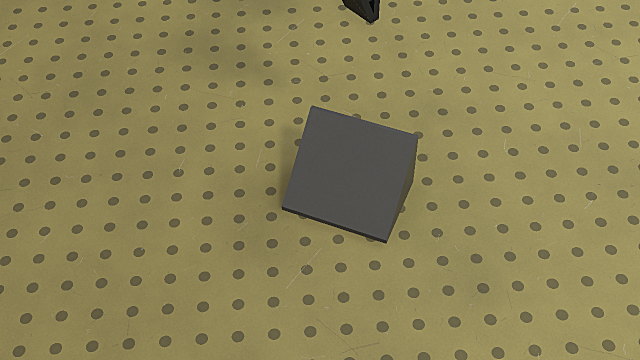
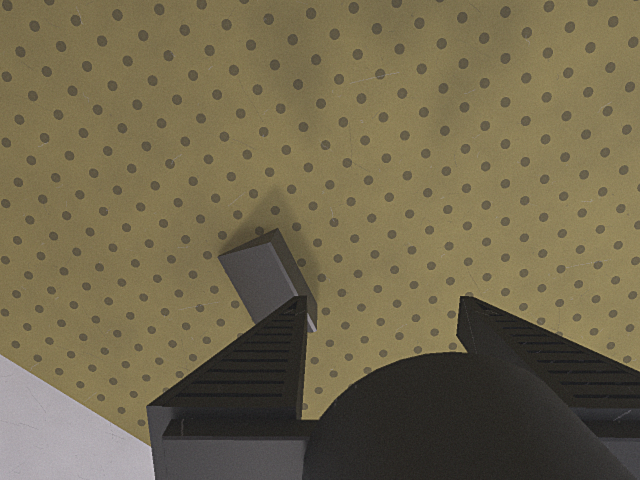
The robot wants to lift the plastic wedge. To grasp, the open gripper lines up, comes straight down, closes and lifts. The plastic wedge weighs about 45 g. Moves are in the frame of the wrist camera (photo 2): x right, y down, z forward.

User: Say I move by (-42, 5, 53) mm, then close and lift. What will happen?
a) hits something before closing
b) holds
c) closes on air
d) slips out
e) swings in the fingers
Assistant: c
